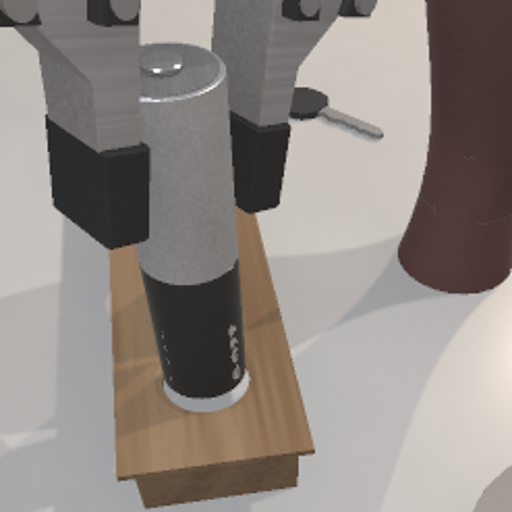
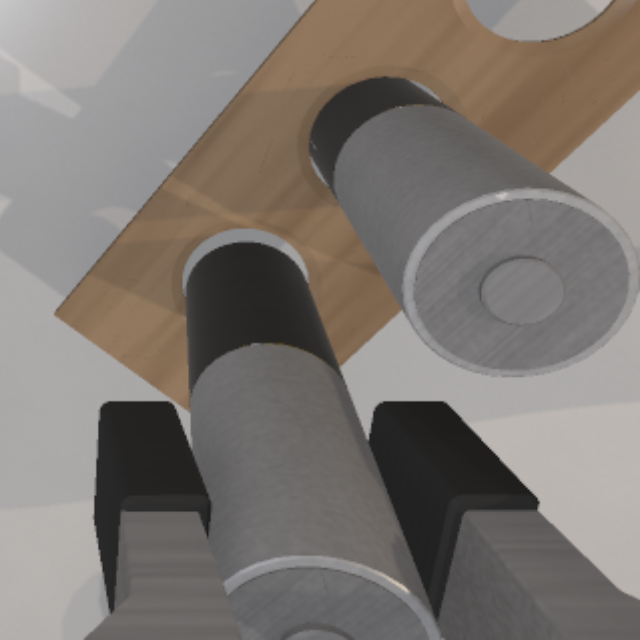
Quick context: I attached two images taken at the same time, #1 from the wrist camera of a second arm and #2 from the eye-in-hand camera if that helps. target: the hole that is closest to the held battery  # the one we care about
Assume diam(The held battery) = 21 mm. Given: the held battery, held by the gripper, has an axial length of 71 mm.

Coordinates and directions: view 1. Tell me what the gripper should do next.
It's lined up and straight, so push it straight in.
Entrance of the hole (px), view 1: (206, 377)
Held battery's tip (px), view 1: (204, 368)
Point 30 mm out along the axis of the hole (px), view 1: (192, 281)
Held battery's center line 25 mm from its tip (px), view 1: (193, 288)
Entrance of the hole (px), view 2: (244, 286)
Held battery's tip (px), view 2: (245, 295)
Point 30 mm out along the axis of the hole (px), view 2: (264, 380)
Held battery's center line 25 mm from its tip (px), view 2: (261, 373)
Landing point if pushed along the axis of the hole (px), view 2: (244, 287)
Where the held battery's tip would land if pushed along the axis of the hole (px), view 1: (205, 377)
